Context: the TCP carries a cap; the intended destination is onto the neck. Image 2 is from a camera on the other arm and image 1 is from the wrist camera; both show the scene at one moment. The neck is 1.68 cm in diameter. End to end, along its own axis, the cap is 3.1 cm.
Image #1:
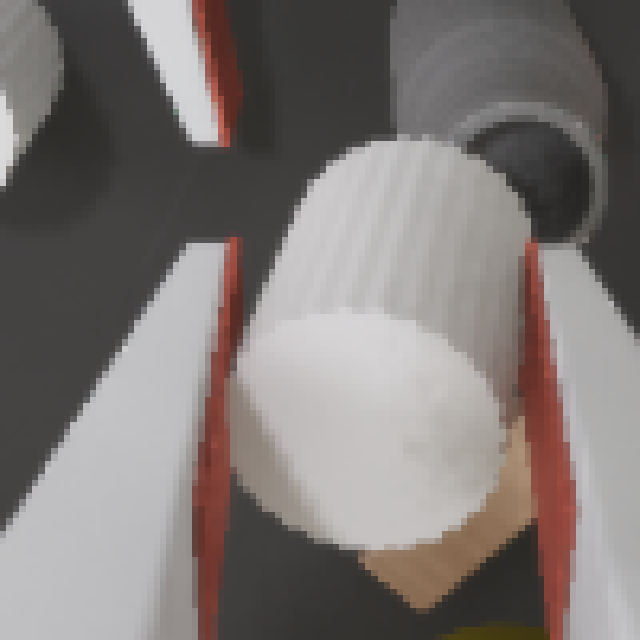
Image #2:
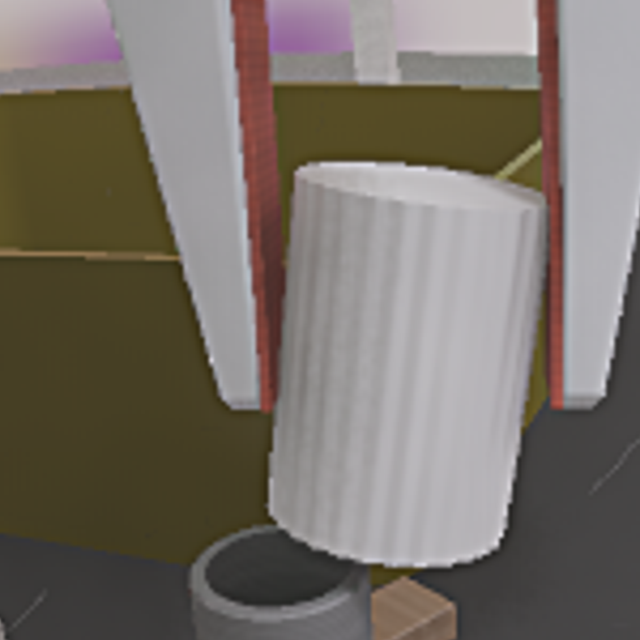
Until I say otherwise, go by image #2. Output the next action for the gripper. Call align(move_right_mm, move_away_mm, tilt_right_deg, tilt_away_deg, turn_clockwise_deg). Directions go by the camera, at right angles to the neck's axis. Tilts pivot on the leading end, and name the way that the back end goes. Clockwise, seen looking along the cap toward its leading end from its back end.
align(-10.4, -3.4, -9, -5, 0)
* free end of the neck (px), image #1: (520, 189)
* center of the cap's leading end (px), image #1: (414, 247)
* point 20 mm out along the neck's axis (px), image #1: (540, 270)
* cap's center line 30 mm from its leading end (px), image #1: (363, 427)
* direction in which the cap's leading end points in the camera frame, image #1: [0.18, -0.36, 0.91]
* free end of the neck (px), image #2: (278, 566)
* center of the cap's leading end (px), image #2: (386, 514)
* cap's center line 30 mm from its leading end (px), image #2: (424, 196)
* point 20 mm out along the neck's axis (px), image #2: (257, 367)
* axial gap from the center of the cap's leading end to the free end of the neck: 3 mm
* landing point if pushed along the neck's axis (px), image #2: (387, 540)
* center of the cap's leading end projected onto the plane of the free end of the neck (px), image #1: (413, 236)
